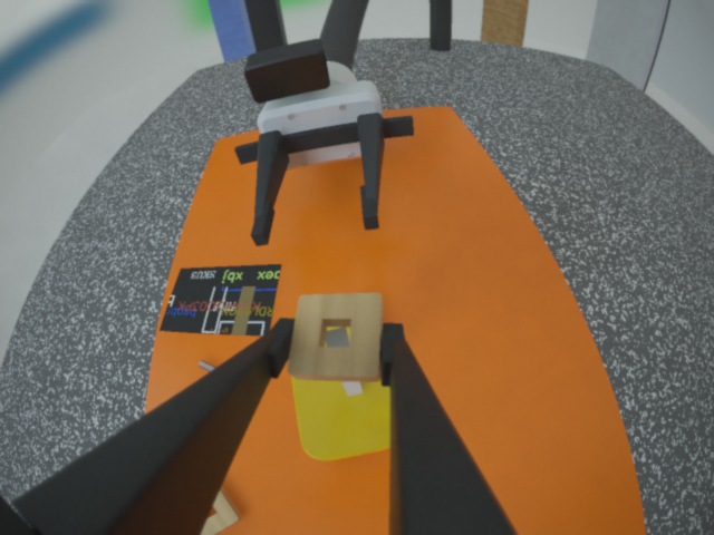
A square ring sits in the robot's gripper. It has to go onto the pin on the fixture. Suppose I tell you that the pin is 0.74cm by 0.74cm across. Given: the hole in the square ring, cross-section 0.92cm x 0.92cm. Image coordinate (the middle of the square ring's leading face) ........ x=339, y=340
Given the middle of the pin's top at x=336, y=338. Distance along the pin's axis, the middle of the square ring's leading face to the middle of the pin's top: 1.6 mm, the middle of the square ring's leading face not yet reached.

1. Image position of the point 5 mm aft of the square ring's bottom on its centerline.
x=335, y=334
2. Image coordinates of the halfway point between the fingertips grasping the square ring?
x=339, y=332
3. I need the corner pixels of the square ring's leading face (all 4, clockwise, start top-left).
x=305, y=303, x=383, y=301, x=380, y=382, x=293, y=379
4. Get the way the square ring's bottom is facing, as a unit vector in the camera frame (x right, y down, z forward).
[0.16, 0.56, 0.81]
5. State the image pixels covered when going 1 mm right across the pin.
3.1
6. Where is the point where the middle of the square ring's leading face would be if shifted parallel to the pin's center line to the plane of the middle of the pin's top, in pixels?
x=340, y=342
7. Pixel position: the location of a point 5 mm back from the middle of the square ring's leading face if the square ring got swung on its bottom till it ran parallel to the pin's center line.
x=337, y=333
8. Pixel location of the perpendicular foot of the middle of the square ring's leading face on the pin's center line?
x=336, y=336
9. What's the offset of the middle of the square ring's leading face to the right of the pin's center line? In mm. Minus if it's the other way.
0.7
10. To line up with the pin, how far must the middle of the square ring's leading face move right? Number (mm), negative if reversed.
-0.7
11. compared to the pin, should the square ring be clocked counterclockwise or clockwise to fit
counterclockwise
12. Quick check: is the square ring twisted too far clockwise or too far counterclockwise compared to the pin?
clockwise
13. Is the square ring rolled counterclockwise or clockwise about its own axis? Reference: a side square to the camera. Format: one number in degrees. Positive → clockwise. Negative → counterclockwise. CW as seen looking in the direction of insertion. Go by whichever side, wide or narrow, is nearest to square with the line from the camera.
32.9
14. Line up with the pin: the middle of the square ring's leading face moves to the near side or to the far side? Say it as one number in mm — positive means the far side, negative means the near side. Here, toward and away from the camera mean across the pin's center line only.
1.5
